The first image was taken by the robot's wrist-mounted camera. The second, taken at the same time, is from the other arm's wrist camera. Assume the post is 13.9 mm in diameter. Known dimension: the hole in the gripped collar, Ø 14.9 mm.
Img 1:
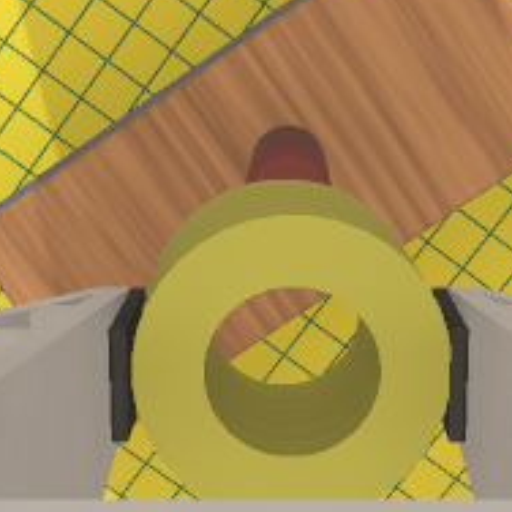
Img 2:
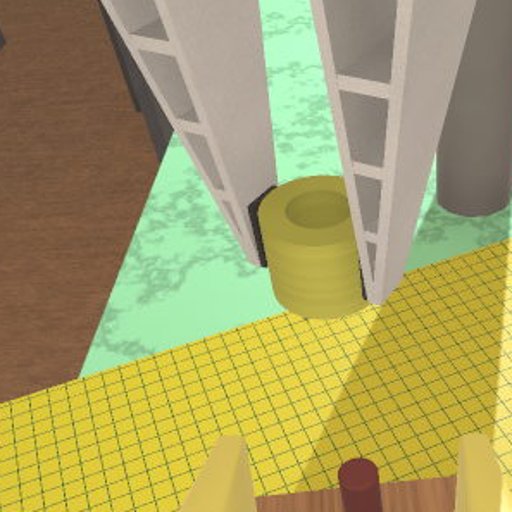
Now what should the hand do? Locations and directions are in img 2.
It's lined up and straight, so slide it straight on.
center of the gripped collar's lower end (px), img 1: (284, 312)
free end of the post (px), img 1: (288, 193)
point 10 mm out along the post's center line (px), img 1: (288, 203)
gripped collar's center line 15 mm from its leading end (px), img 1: (289, 354)
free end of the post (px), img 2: (357, 472)
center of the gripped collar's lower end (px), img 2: (327, 283)
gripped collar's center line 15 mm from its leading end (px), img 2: (321, 230)
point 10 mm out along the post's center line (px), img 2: (355, 454)
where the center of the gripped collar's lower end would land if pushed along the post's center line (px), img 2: (356, 471)
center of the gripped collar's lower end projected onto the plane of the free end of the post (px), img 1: (285, 193)
